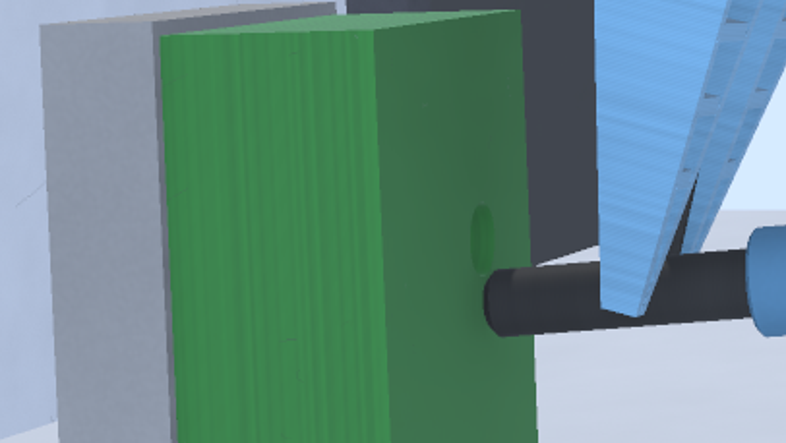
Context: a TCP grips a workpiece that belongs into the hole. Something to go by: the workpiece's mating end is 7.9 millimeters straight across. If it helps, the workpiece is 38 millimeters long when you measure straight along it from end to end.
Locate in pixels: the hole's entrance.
(482, 239)
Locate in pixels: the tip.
(491, 304)
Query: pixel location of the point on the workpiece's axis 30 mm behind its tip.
(741, 283)
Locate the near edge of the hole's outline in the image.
(470, 239)
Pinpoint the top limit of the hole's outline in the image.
(482, 202)
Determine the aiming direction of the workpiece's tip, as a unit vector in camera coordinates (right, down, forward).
[-0.96, 0.10, 0.26]
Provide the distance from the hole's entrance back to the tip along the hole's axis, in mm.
0.8 mm
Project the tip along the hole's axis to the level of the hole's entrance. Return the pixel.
(485, 304)
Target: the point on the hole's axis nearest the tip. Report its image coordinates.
(488, 239)
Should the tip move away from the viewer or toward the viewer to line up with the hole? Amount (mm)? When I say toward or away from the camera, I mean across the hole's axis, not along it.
Toward, 0.9 mm
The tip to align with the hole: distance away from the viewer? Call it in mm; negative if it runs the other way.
-0.9
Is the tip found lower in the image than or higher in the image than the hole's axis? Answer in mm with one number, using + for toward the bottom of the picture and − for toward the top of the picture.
7.4
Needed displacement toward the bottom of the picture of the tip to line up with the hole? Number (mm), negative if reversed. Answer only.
-7.4
